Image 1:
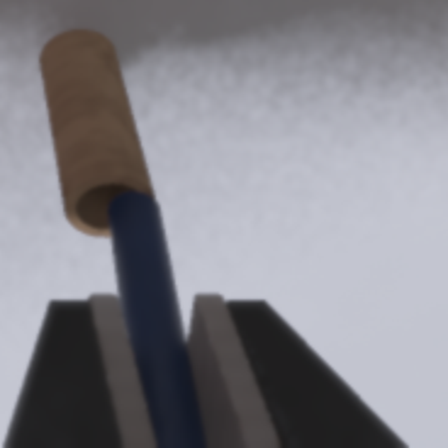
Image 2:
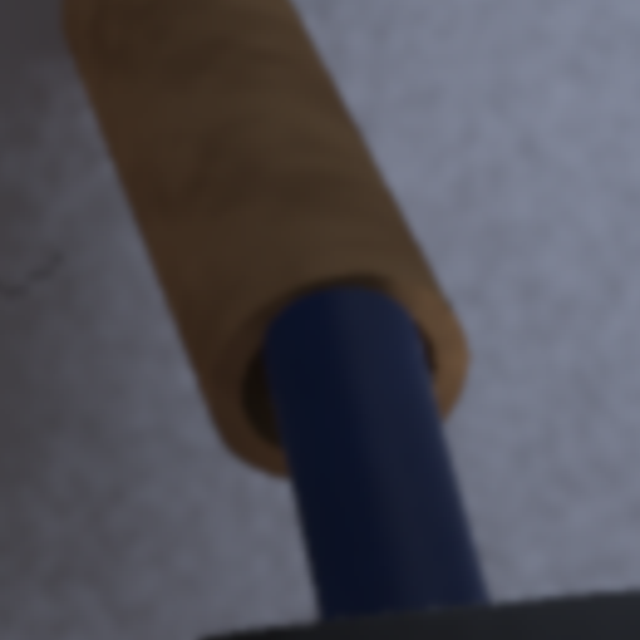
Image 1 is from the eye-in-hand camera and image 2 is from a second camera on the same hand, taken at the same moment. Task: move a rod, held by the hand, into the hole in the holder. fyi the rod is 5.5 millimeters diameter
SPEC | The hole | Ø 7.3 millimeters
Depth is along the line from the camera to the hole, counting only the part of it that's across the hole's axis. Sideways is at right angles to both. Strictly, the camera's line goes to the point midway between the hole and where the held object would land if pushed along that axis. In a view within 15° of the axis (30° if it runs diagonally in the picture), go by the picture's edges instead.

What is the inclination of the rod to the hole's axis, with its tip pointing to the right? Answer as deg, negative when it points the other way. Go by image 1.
3
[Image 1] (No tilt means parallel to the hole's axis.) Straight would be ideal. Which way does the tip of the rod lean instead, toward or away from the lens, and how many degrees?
Away from the lens, 9°
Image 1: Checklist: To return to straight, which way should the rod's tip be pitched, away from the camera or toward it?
The tip should be pitched 9° toward the camera.
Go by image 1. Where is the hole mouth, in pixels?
(110, 207)
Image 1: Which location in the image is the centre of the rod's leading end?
(134, 212)
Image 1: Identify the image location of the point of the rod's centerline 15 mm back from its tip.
(153, 331)
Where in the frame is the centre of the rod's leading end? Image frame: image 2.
(339, 342)
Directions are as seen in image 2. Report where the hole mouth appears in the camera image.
(338, 380)
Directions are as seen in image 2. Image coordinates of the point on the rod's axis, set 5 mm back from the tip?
(368, 459)
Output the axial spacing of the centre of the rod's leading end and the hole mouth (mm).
0.6
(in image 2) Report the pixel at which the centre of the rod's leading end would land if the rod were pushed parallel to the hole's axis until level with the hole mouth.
(334, 329)
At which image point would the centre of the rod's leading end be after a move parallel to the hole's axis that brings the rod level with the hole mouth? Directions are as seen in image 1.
(133, 207)
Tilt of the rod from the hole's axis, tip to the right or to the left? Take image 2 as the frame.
Right
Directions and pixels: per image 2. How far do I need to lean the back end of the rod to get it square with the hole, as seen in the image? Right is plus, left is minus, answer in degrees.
9°
